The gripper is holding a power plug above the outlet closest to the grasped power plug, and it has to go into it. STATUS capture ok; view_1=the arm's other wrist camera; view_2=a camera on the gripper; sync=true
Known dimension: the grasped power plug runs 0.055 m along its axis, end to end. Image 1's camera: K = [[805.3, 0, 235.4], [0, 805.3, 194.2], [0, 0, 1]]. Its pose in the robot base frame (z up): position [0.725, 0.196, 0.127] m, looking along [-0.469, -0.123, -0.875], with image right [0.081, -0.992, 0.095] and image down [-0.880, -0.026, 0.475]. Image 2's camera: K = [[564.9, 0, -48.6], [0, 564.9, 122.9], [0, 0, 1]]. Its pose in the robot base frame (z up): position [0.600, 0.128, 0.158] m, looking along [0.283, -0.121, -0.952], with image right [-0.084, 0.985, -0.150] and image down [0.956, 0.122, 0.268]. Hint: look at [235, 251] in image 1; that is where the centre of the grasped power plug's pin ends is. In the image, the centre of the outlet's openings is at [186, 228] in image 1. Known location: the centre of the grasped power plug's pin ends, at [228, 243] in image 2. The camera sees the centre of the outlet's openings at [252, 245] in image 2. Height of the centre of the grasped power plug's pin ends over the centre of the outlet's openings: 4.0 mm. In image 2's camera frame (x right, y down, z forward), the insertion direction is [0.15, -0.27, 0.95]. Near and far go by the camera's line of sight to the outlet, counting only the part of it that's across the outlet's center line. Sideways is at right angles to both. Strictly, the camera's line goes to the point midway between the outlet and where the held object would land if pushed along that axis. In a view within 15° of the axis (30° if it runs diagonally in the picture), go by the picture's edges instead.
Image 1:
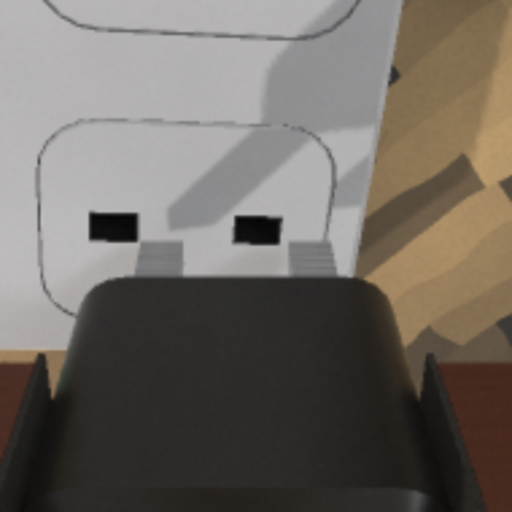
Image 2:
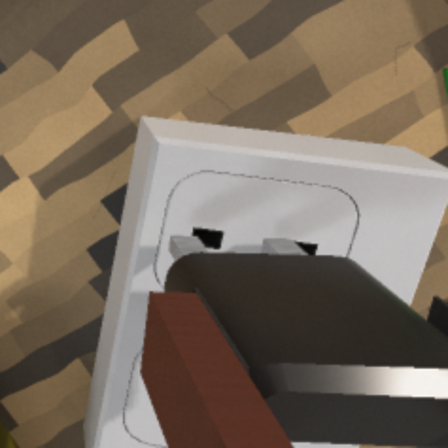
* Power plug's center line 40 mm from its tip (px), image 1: [235, 449]
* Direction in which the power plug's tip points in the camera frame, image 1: [0.00, -0.47, 0.88]
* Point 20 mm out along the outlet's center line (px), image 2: [285, 289]
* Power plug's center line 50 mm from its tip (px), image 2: [358, 397]
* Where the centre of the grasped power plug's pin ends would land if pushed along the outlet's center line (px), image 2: [222, 235]
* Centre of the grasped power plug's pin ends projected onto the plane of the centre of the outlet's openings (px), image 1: [233, 237]

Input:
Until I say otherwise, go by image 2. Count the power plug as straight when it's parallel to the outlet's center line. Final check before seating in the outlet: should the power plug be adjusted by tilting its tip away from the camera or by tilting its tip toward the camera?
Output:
It should be adjusted by tilting its tip 3.9° away from the camera.

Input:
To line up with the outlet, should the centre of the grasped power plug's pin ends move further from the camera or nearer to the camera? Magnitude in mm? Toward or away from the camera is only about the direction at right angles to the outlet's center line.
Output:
Further, 5.9 mm

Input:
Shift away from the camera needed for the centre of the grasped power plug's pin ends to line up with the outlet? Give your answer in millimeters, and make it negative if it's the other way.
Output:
5.9

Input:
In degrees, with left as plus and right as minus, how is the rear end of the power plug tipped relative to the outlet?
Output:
-3.9°

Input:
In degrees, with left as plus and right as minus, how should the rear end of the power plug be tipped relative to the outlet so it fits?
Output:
+3.9°

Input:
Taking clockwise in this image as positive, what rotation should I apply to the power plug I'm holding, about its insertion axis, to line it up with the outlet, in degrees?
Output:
+4.6°

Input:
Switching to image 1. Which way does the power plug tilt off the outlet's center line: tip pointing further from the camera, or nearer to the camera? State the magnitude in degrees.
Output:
Further, 1.2 degrees

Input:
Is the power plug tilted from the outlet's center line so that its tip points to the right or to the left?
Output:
Right

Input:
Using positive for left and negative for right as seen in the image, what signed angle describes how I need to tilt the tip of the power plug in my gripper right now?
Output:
5.4°
